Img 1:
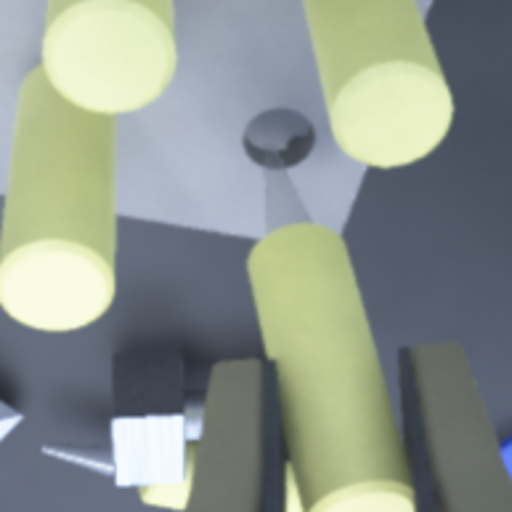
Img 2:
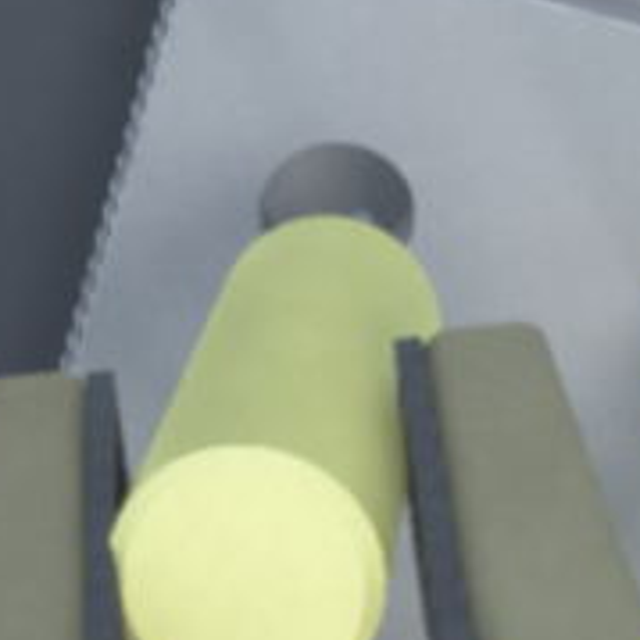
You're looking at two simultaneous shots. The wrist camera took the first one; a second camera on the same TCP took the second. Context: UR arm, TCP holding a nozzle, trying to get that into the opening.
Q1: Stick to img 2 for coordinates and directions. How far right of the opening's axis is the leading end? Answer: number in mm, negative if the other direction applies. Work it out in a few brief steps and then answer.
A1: Leading end at [361, 222], opening at [336, 214]
Gap along the axis ≈ 1.9 mm
Pushed straight in, it lands at [361, 212]
Its miss has a component of 24.5 px right
Scale that way ≈ 13.19 px/mm
Offset = 24.5 / 13.19 = 1.9 mm
Final answer: 1.9
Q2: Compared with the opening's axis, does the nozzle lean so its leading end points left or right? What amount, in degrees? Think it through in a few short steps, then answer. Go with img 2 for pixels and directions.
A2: Leading end at [361, 222]
50 mm back along its center line: [286, 452]
If it were straight, that would be at [359, 567]
The difference has a component of 74.1 px left
At about 16.82 px/mm, that's 74.1 / 16.82 = 4.4 mm
Its tail end leans asin(4.4 / 50) = 5° that way, so its leading end points right
Final answer: 5° right
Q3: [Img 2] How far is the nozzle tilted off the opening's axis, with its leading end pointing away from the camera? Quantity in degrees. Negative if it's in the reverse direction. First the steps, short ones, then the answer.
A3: Leading end at [361, 222]
50 mm back along its center line: [286, 452]
If it were straight, that would be at [359, 567]
The difference has a component of 108.0 px closer to the camera
At about 14.74 px/mm, that's 108.0 / 14.74 = 7.3 mm
Its tail end leans asin(7.3 / 50) = 8° that way, so its leading end points farther from the camera
Final answer: 8
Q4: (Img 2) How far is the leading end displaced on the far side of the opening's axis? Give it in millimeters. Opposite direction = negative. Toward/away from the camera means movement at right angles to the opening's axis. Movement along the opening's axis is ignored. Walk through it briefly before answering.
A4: Img 2: leading end at [361, 222], opening at [336, 214]
Img 1: leading end at [268, 147], opening at [279, 139]
Let g be the gap along the axis, d the offset away from img 2's camera, and s the offset to the right in img 2
s ≈ 1.9 mm
In img 2 it looks 0.6 mm out along the axis: 0.41 g + 0.91 d - 0.01 s = 0.6
In img 1 it looks 1.0 mm out along the axis: 0.56 g - 0.82 d - 0.13 s = 1.0
Solving: g = 1.9 mm, d = -0.2 mm
Final answer: -0.2
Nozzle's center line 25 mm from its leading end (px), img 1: [297, 259]
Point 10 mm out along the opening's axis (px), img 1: [284, 174]
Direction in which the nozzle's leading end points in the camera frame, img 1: [-0.21, -0.71, 0.67]
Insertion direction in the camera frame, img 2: [0.02, -0.37, 0.93]
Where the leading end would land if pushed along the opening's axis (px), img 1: [267, 140]
